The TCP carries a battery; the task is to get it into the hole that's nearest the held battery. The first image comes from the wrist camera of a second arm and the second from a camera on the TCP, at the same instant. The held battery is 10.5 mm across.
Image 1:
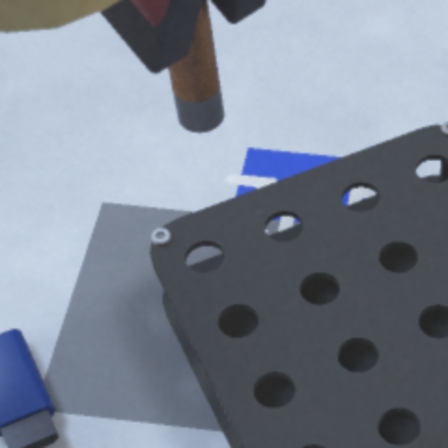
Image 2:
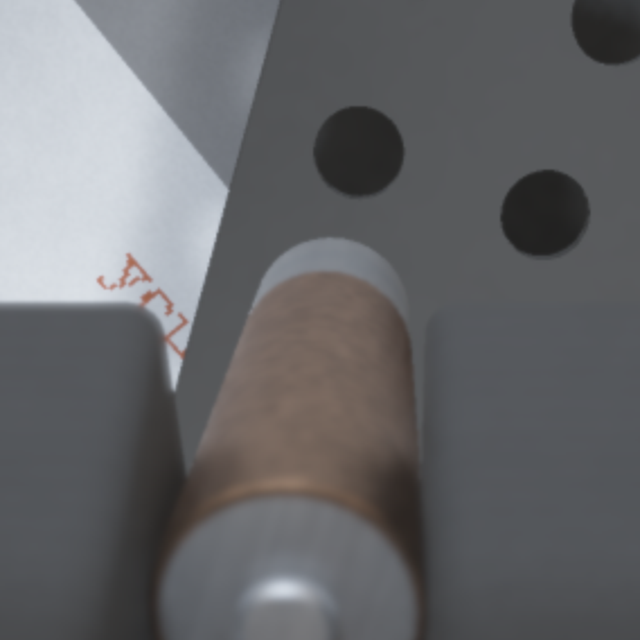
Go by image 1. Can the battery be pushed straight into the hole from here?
Yes. It's lined up and straight, so push it straight in.
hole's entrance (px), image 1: [238, 320]
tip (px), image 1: [201, 116]
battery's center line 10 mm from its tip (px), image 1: [195, 84]
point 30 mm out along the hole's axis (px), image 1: [226, 255]
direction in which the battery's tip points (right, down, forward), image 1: [-0.01, 0.54, 0.84]
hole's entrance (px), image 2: [358, 153]
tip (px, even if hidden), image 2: [332, 314]
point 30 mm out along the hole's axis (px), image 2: [352, 193]
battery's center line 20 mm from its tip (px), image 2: [318, 408]
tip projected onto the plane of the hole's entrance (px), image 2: [359, 150]
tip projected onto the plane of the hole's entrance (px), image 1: [237, 319]

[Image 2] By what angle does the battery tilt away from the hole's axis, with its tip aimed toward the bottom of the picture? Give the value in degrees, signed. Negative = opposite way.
0.0

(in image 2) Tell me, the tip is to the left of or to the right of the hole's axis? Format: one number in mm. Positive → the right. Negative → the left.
0
